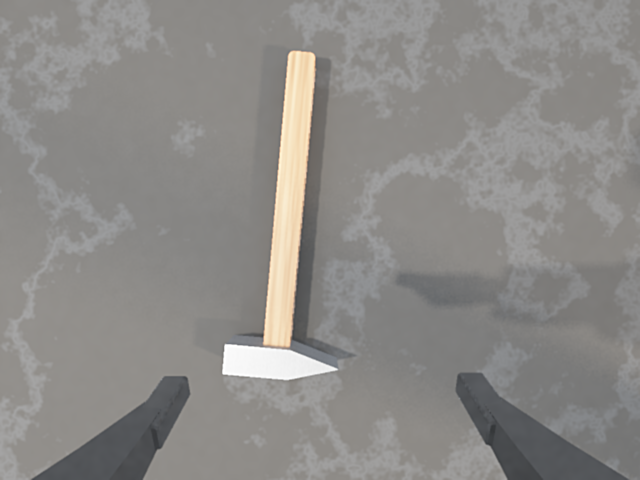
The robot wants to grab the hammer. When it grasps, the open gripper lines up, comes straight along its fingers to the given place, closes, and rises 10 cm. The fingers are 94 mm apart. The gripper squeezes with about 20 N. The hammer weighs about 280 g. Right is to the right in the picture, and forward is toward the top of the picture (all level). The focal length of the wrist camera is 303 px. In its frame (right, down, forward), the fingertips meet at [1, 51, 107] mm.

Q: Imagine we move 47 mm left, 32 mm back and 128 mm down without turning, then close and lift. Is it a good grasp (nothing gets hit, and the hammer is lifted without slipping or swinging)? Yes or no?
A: Yes

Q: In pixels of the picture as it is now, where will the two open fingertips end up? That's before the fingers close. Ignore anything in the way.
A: [199, 343] and [320, 342]

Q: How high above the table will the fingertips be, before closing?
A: 9 mm
